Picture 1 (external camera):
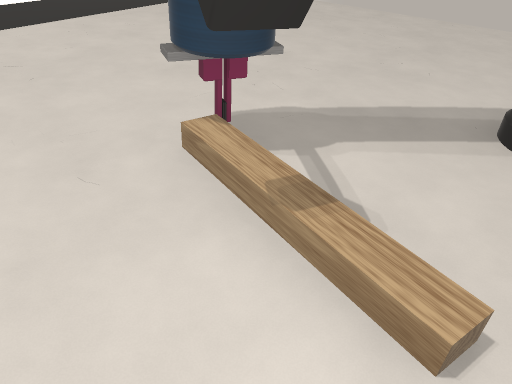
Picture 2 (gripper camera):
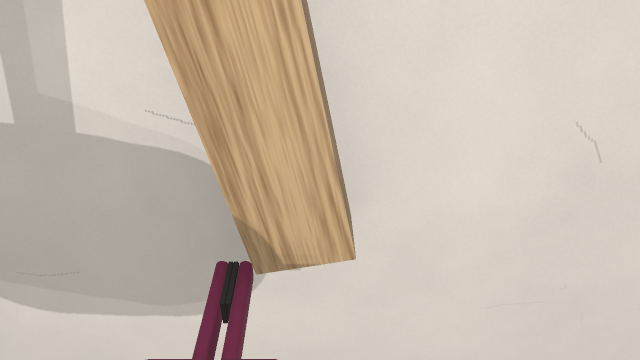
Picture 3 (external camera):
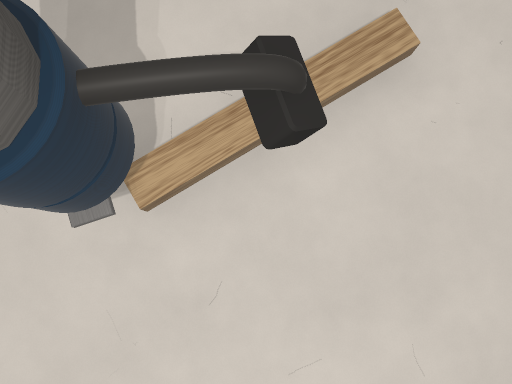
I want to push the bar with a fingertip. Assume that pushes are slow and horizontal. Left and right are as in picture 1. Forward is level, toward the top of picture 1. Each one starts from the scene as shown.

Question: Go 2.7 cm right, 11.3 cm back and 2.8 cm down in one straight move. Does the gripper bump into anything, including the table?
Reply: Yes

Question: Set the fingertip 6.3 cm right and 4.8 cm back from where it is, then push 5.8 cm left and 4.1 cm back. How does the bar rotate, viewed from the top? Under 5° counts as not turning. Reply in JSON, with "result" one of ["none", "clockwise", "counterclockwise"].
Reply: {"result": "counterclockwise"}

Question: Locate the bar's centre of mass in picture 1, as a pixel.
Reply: (291, 203)

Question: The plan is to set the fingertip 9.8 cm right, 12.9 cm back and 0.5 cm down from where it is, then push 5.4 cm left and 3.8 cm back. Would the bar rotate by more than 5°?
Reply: Yes.

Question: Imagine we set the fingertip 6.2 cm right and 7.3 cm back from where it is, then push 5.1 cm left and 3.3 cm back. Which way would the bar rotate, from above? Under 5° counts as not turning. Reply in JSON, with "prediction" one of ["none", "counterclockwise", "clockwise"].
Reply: {"prediction": "counterclockwise"}

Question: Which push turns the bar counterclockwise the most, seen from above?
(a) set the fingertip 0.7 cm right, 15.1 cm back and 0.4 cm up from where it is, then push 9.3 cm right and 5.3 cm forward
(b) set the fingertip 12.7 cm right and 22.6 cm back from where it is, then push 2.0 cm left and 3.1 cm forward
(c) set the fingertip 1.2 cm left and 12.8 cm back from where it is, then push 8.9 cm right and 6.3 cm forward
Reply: (a)

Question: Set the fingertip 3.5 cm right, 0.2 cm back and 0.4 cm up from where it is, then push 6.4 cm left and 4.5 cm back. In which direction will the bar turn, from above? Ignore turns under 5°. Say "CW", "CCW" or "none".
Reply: CCW

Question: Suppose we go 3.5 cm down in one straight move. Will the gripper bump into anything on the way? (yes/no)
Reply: yes

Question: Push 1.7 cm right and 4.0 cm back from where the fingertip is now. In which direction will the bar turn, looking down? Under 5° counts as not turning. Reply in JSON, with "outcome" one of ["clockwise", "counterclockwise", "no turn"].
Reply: {"outcome": "no turn"}
